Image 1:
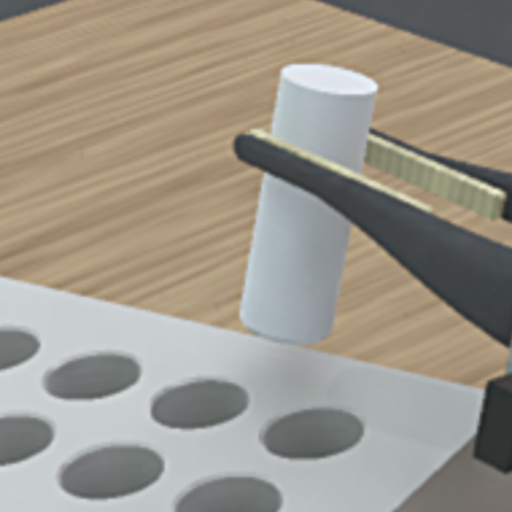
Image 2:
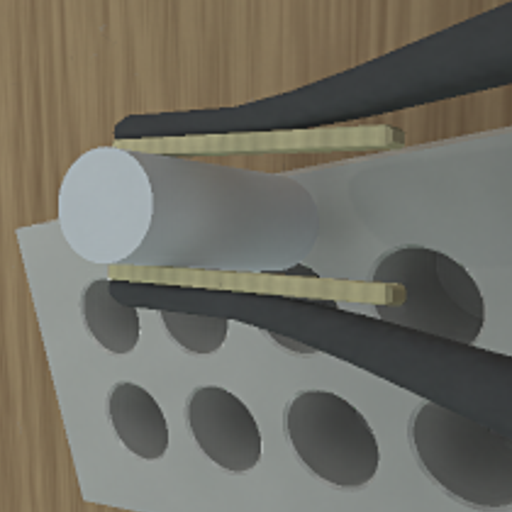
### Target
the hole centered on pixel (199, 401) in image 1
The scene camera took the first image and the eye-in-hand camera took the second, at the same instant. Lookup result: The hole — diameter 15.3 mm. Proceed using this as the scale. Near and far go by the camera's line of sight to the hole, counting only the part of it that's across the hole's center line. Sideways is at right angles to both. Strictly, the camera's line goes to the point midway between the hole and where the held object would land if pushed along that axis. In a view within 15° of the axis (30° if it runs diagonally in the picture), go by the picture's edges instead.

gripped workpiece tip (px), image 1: (285,327)
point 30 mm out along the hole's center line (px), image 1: (177,226)
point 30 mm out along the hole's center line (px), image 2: (164,357)
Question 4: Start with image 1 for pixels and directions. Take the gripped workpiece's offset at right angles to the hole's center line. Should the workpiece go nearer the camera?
Yes
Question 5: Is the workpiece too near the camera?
No
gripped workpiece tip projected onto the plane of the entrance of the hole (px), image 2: (302,214)
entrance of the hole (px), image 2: (291,307)
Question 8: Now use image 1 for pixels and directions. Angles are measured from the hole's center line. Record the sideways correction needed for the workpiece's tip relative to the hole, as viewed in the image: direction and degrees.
Right, 16°
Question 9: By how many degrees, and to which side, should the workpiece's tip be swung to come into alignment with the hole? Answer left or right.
16 degrees, right
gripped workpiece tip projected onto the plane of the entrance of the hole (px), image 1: (289,367)
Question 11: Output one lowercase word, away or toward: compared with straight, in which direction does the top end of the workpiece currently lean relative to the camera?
away
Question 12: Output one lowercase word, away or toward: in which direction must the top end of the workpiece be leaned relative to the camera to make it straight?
toward
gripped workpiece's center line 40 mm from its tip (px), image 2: (108,205)
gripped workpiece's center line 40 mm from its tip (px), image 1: (328,85)
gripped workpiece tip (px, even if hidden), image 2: (274,222)
